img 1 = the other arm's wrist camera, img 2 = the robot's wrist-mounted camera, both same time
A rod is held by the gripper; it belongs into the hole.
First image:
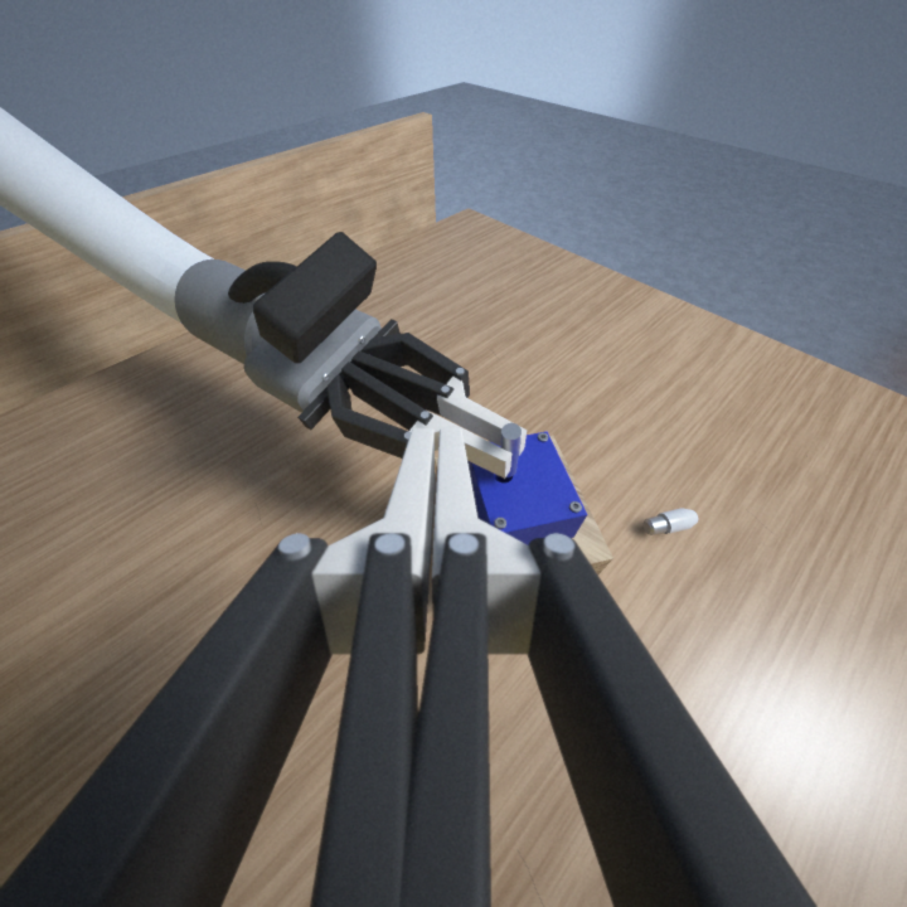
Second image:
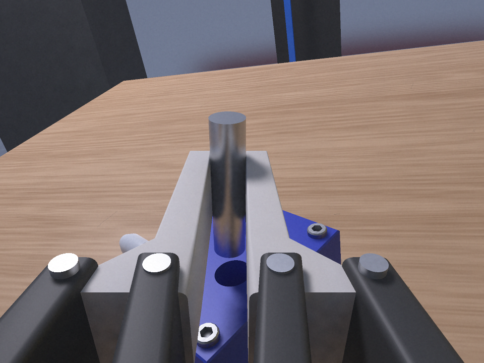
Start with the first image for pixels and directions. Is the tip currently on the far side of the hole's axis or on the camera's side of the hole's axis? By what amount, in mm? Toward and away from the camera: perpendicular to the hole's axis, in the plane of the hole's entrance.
Camera's side, 1.2 mm

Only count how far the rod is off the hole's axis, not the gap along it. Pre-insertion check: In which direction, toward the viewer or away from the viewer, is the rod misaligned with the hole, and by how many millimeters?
Toward the viewer, 1.2 mm
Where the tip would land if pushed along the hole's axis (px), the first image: (506, 477)
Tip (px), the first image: (508, 469)

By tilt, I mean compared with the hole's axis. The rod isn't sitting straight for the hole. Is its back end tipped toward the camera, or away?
Toward

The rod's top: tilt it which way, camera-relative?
Away from the camera.

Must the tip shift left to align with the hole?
Yes
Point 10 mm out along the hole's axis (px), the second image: (227, 248)
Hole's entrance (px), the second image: (232, 272)
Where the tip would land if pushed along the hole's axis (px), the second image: (234, 267)

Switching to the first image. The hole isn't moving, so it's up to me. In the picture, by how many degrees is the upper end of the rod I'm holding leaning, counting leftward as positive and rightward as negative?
3°

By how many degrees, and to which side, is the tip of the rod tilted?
3° to the right
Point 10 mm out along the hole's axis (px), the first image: (505, 465)
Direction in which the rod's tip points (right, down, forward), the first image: [0.09, 0.47, 0.88]
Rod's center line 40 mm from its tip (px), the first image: (511, 434)
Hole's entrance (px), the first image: (503, 474)
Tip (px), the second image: (229, 247)

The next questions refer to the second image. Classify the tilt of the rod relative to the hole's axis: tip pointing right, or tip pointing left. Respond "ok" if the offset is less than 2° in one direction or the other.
Left

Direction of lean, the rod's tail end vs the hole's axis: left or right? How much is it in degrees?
Right, 9°
